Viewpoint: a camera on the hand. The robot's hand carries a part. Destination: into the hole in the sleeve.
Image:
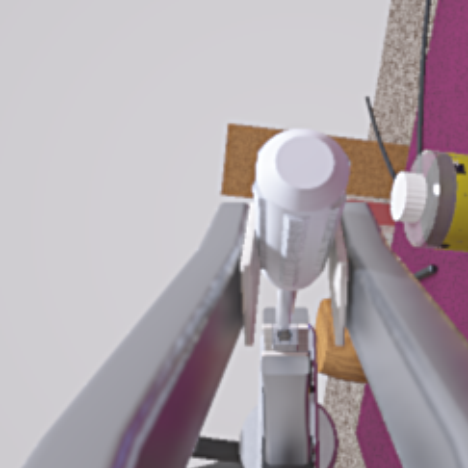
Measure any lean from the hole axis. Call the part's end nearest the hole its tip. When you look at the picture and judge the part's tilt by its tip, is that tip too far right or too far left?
The tip is too far left.

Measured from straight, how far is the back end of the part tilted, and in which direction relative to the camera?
9°, toward the camera

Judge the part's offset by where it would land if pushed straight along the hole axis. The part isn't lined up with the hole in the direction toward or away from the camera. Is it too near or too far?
Too far

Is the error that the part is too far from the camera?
Yes

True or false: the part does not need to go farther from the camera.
True
